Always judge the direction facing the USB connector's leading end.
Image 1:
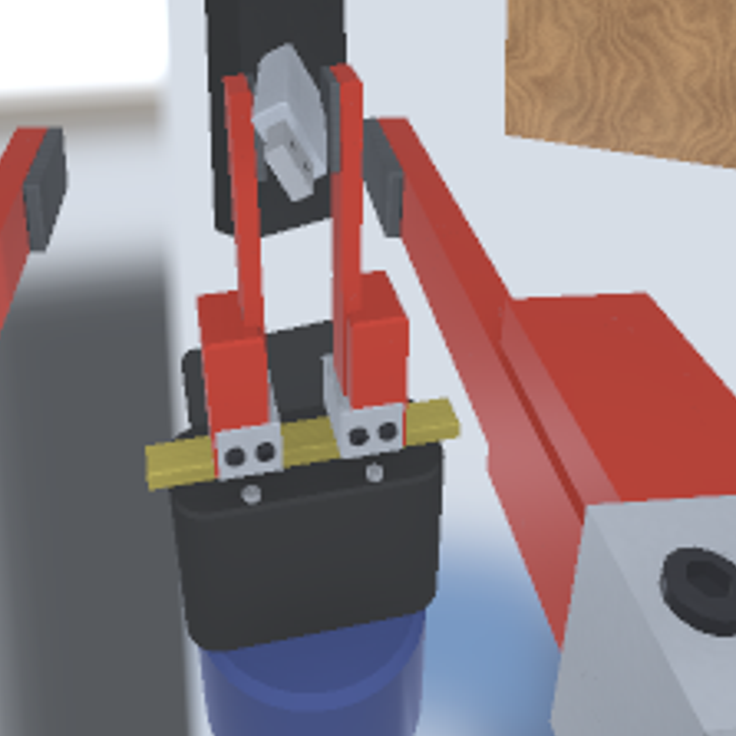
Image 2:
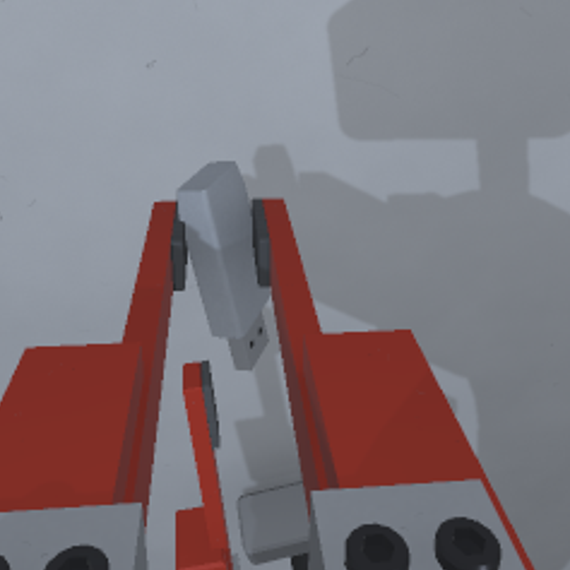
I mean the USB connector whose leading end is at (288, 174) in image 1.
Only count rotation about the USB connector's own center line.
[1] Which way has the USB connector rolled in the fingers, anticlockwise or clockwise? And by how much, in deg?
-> 27 degrees anticlockwise
